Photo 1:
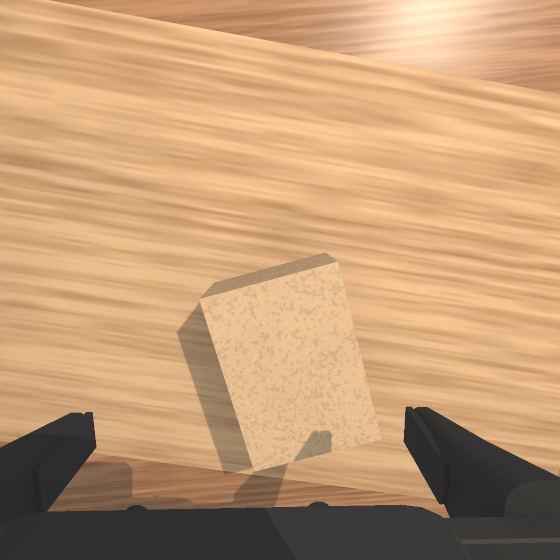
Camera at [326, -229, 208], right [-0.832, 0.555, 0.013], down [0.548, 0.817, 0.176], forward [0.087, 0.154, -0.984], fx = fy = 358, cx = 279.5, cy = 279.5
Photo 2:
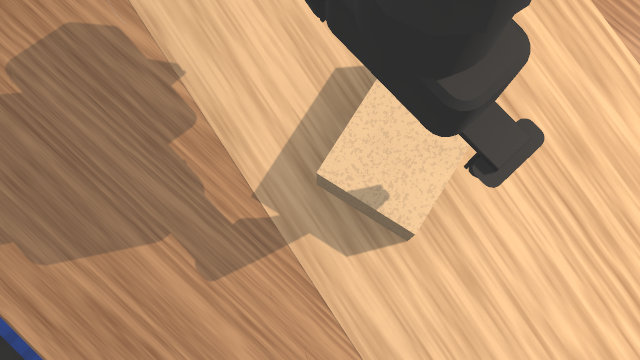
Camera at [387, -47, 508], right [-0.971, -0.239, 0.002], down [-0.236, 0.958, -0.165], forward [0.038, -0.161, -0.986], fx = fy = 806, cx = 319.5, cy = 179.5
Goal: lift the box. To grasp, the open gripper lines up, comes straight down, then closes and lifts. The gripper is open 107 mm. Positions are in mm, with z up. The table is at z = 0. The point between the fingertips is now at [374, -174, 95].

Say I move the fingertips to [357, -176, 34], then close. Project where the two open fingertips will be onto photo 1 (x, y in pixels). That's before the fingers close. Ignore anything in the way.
[179, 339] and [388, 336]

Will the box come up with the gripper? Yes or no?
Yes
